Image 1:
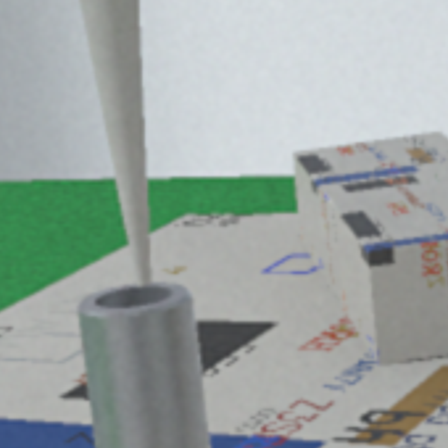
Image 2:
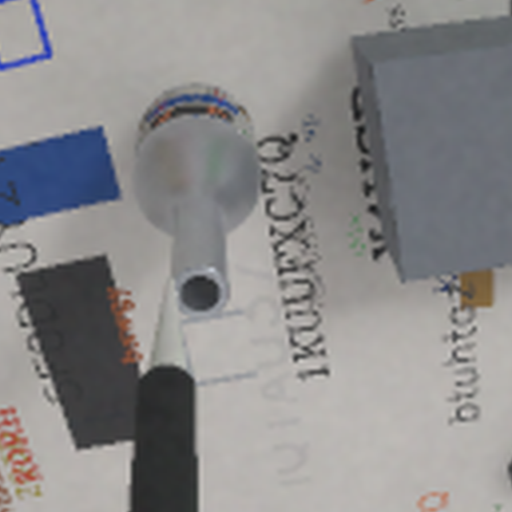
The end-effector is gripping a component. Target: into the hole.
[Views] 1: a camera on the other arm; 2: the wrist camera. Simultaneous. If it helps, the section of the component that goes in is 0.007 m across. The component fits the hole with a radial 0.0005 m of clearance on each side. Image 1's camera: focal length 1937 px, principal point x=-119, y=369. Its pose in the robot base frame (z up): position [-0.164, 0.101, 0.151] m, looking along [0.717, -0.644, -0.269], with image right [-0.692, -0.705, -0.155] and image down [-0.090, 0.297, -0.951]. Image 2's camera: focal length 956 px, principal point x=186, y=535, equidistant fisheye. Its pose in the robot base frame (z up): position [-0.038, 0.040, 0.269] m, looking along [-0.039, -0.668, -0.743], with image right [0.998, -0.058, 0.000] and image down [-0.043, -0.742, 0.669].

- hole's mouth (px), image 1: x=134, y=297
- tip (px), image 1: x=144, y=283
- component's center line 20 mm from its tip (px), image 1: x=119, y=81
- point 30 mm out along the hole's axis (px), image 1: x=97, y=2
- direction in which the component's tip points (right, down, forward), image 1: [0.15, 0.95, 0.27]
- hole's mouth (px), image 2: x=200, y=293
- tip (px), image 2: x=170, y=280
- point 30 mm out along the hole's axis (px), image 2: x=202, y=374
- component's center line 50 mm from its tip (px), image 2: x=165, y=431
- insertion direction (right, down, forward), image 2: [0.00, -0.67, 0.74]
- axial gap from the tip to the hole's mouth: 3 mm
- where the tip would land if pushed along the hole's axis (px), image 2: x=170, y=273
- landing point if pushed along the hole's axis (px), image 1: x=148, y=313
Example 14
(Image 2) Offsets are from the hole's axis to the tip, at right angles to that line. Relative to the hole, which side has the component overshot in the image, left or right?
Left
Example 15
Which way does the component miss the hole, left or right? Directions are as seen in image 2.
left
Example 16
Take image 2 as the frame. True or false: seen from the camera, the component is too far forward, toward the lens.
True
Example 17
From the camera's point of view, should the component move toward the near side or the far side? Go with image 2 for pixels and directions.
Toward the far side.
